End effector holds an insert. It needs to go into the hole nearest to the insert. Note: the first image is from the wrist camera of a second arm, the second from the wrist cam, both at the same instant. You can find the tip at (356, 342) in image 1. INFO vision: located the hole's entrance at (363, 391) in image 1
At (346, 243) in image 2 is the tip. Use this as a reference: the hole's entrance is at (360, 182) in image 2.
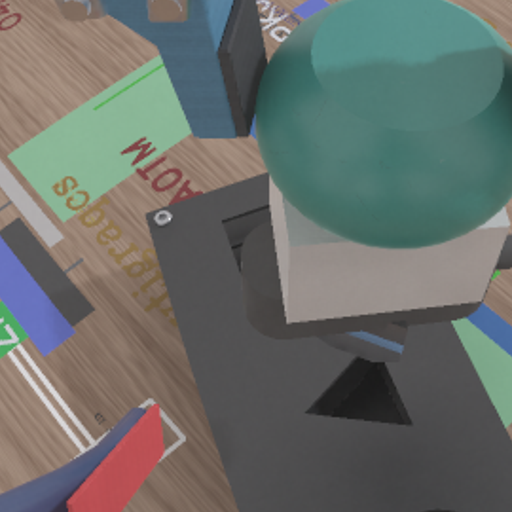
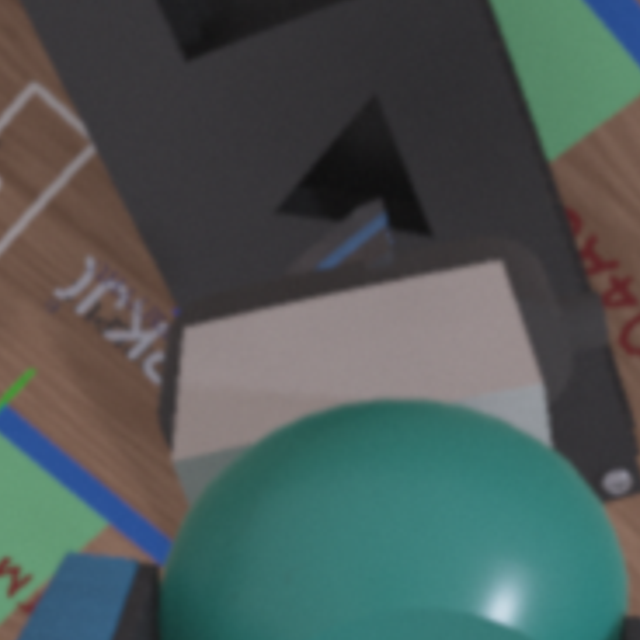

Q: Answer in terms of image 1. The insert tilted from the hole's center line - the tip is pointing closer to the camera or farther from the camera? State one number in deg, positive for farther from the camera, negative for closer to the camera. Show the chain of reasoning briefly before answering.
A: If it were straight, the insert would be seen about 31° from end-on
It's seen about 27° from end-on
Its rear end leans 31 - 27 = 4° closer to the camera, so its tip points farther from the camera
Answer: 4
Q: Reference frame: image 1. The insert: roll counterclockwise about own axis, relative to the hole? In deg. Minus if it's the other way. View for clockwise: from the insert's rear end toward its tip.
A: -11
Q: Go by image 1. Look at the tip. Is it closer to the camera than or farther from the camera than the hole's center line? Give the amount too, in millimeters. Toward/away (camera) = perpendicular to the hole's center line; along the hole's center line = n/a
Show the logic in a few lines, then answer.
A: Image 1: tip at (356, 342), hole at (363, 391)
Image 2: tip at (346, 243), hole at (360, 182)
Let g be the gap along the axis, d the offset away from image 1's camera, and s the offset to the right in image 1
s ≈ 0.3 mm
In image 1 it looks 12.7 mm out along the axis: 0.46 g + 0.89 d = 12.7
In image 2 it looks 10.7 mm out along the axis: 0.36 g - 0.85 d - 0.37 s = 10.7
Solving: g = 28.7 mm, d = -0.6 mm
Answer: closer, 0.6 mm
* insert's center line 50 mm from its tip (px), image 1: (375, 238)
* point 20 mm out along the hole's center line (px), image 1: (357, 357)
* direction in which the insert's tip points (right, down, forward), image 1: [-0.16, 0.52, 0.84]
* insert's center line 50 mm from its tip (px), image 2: (367, 408)
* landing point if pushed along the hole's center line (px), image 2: (362, 184)
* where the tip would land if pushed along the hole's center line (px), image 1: (364, 393)
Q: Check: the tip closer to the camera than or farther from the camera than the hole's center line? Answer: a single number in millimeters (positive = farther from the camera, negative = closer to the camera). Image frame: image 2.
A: 0.4
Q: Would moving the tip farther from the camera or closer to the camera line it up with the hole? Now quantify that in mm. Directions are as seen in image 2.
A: closer, 0.4 mm
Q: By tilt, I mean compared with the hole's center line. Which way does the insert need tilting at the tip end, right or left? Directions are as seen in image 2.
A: Right
